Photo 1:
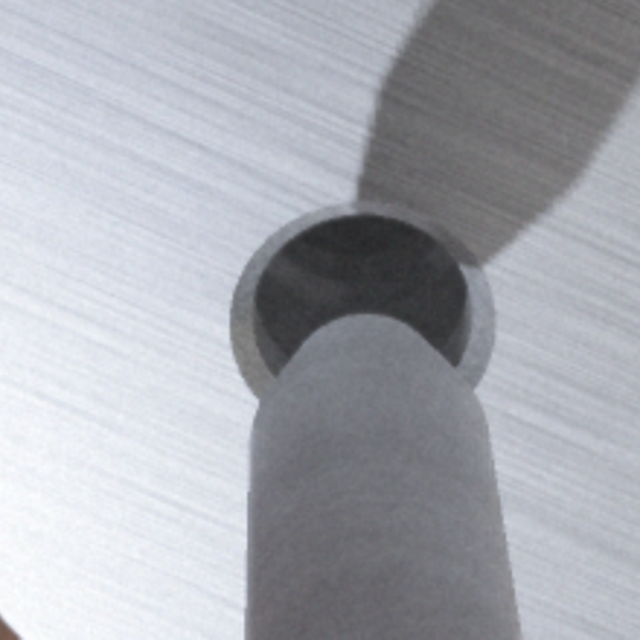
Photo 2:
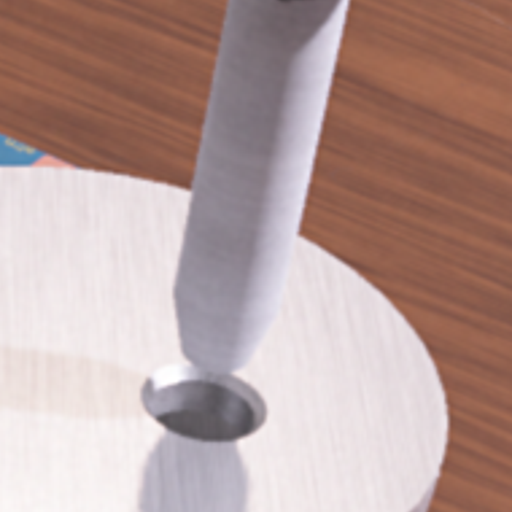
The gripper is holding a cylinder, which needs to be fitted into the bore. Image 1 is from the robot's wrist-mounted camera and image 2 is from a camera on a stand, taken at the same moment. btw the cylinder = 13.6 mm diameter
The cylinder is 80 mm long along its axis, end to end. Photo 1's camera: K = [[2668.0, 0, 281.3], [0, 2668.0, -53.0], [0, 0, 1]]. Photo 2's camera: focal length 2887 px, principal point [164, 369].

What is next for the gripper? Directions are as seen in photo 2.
It's lined up and straight, so push it straight in.
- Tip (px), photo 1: [365, 383]
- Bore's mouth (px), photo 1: [362, 325]
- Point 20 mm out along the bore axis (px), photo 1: [370, 480]
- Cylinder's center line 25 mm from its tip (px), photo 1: [380, 605]
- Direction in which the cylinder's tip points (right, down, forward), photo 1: [0.00, -0.29, 0.96]
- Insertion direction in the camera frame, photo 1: [0.01, -0.29, 0.96]
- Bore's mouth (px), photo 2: [203, 403]
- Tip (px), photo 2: [215, 352]
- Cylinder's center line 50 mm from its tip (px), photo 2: [287, 1]
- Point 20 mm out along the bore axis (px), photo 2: [231, 273]
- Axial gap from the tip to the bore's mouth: 7.9 mm
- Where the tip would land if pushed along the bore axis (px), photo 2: [204, 402]
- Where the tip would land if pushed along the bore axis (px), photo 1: [362, 327]
